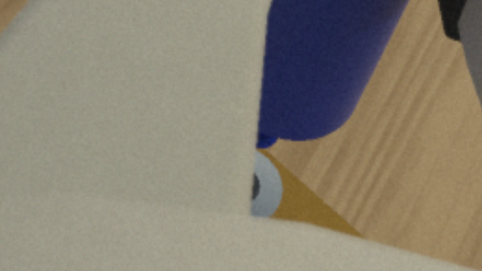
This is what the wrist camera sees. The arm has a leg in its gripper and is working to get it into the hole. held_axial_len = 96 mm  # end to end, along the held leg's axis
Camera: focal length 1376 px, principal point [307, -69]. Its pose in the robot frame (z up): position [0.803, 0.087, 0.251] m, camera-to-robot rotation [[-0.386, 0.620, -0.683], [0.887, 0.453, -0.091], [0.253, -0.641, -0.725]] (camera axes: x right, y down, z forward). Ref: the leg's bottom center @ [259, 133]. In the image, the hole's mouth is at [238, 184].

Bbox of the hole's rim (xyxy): [216, 164, 260, 203]
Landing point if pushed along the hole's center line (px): [243, 170]

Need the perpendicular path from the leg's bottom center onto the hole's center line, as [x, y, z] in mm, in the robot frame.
[2.7, 0.3, 0.0]

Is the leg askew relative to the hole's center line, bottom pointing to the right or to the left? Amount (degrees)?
1.4 degrees left

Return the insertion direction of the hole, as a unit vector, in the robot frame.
[0.00, 0.00, -1.00]

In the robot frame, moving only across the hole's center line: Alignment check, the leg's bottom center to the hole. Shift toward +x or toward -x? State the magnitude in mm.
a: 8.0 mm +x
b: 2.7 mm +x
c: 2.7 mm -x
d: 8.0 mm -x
b

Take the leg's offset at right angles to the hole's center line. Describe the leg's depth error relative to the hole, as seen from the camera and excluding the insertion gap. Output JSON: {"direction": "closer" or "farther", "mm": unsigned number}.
{"direction": "farther", "mm": 2.7}

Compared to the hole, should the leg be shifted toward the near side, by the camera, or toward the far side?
Toward the near side, 2.7 mm.

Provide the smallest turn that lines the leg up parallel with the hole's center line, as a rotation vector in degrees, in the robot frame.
[2, -2, 0]

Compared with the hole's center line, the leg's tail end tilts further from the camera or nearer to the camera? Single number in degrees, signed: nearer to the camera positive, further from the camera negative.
2.4

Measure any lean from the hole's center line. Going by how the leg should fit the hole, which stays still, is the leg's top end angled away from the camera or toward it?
The top end is angled 2.4 degrees toward the camera.
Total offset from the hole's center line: 2.7 mm
